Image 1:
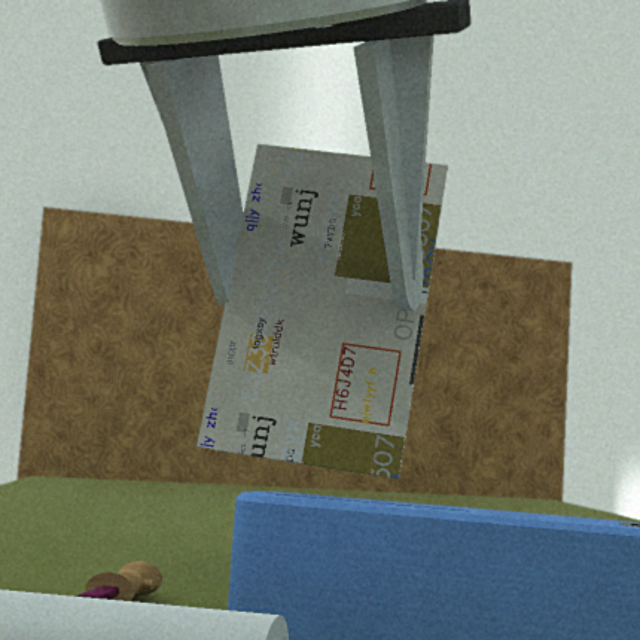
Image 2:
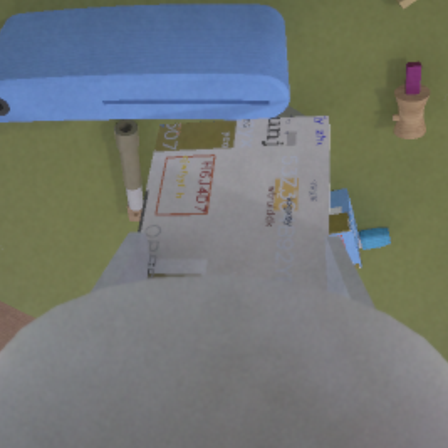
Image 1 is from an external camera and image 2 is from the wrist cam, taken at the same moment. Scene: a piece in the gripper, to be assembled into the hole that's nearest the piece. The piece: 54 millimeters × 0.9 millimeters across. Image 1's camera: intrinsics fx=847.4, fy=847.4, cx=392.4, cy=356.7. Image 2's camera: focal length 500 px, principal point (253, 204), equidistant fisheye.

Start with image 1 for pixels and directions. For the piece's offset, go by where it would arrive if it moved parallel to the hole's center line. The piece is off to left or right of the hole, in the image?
Left
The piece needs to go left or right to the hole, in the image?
Right
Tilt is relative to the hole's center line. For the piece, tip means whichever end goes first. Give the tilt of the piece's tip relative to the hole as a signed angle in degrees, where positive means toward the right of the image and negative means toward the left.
-6°
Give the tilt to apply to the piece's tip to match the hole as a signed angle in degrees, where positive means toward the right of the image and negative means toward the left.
+6°
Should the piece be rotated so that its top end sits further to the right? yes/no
no
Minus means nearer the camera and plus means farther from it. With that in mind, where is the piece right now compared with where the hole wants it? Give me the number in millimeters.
+6.4 mm
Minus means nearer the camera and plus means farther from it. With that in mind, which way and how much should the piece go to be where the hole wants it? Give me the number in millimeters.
-6.4 mm
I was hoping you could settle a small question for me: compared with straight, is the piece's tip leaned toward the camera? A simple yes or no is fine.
Yes
